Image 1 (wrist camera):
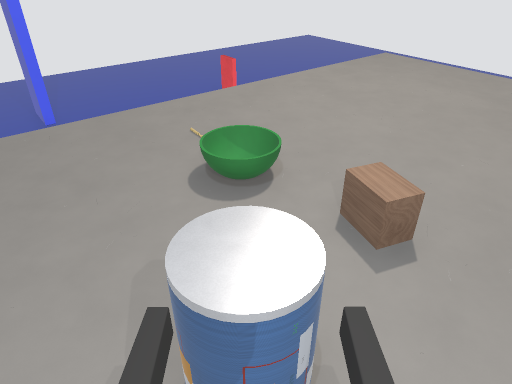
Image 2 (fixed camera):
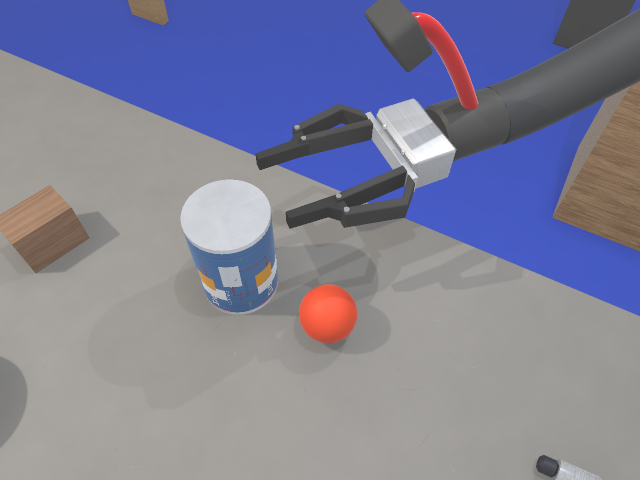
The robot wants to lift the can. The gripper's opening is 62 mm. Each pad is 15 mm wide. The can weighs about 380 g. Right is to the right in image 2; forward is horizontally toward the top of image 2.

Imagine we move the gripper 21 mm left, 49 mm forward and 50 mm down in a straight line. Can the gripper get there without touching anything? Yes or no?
Yes
